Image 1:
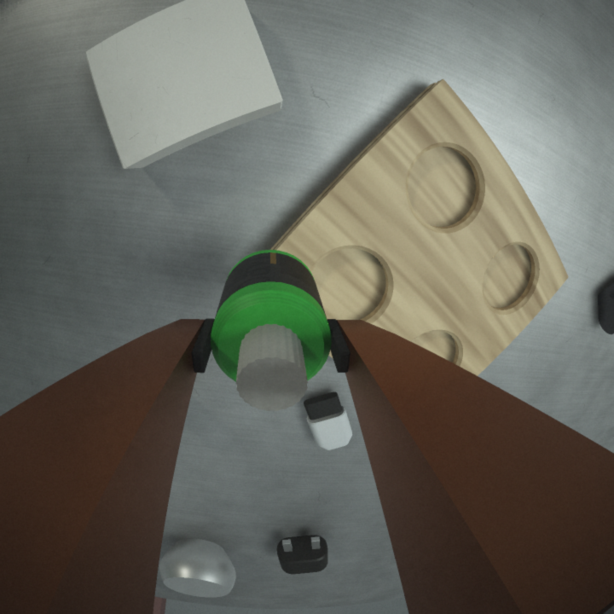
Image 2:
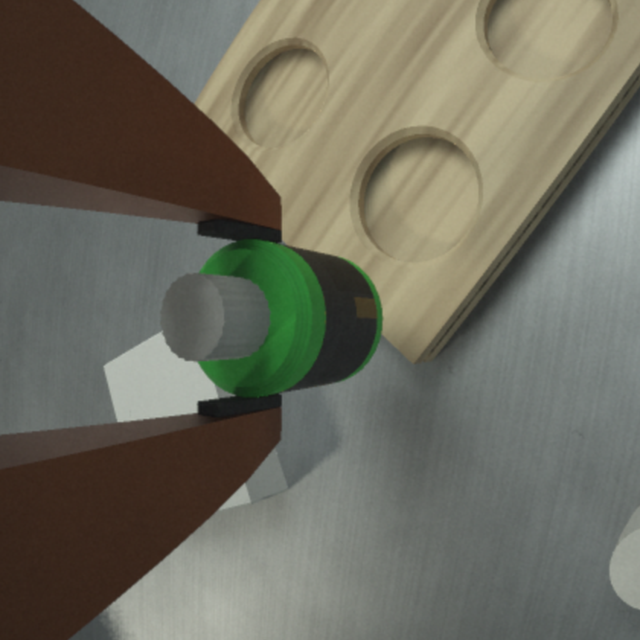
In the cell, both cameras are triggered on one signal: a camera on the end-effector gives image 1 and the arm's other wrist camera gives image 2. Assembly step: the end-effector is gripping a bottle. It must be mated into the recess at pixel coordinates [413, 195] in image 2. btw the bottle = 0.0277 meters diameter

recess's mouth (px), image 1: (349, 290)
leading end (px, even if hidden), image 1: (270, 291)
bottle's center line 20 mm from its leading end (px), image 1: (270, 323)
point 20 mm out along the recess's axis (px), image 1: (362, 311)
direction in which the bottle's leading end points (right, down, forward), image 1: [-0.10, -0.46, 0.88]
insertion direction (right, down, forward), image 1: [-0.10, -0.41, 0.91]
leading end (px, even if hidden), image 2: (328, 319)
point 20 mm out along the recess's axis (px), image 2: (375, 178)
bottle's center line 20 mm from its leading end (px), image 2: (276, 318)
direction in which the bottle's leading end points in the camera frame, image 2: [0.41, 0.01, 0.91]
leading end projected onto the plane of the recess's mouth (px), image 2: (380, 319)
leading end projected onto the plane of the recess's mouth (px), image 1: (270, 267)
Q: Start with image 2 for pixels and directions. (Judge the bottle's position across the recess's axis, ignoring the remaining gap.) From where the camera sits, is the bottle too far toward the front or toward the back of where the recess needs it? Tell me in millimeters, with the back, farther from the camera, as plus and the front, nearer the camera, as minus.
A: +1 mm
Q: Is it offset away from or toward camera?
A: Away
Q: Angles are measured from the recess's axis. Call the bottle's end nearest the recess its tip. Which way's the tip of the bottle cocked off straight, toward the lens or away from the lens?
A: Away
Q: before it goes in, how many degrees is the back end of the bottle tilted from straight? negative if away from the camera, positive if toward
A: +3.0°
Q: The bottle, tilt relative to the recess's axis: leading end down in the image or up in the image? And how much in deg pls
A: 1.0 deg down
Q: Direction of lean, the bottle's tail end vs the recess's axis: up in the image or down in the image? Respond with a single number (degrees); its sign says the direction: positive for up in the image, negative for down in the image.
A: +1.0
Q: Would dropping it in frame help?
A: No
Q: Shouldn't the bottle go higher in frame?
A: Yes
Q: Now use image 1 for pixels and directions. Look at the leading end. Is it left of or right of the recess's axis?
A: left
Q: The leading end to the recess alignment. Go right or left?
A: right
